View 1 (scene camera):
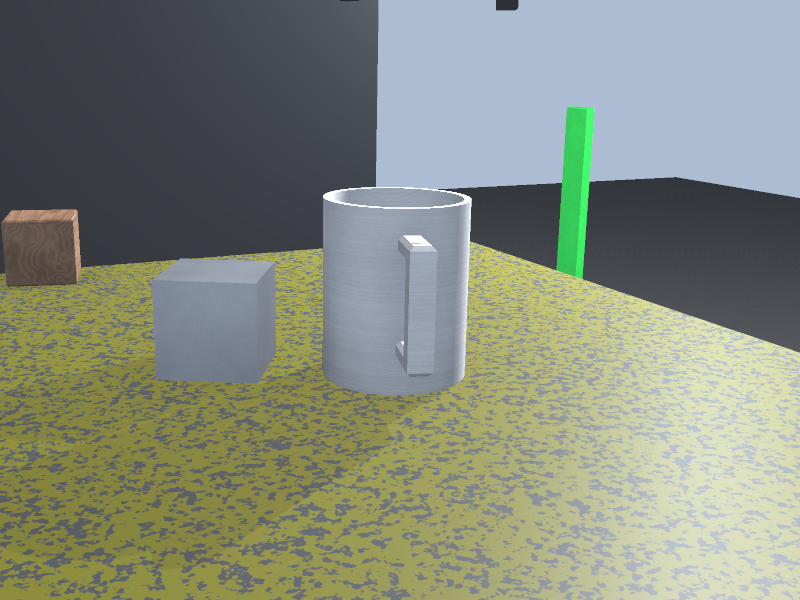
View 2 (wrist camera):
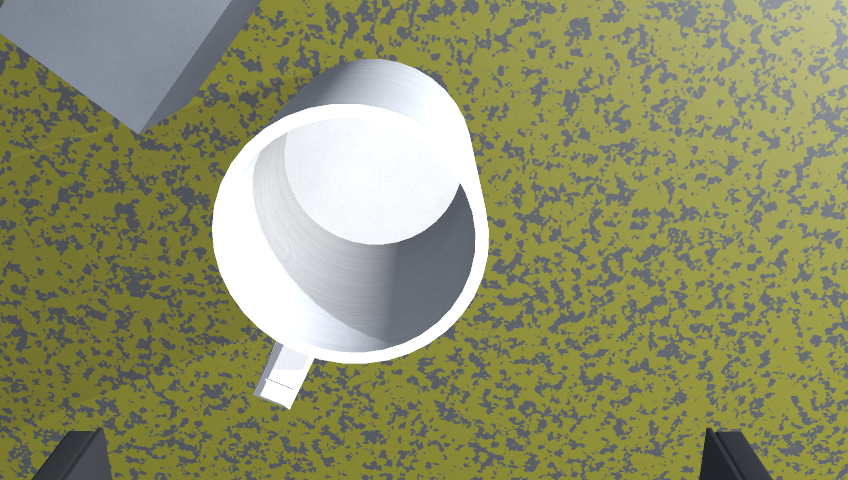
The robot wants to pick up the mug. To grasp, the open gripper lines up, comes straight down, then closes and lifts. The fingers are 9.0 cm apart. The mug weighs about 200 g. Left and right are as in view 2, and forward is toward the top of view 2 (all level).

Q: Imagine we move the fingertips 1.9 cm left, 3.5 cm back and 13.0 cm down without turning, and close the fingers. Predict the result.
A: It's held firmly, and lifts cleanly.

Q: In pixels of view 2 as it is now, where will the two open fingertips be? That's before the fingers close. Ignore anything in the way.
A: (224, 303) and (498, 303)

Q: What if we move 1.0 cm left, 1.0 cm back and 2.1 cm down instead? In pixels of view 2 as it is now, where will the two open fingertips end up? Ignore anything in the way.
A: (106, 434) and (599, 435)
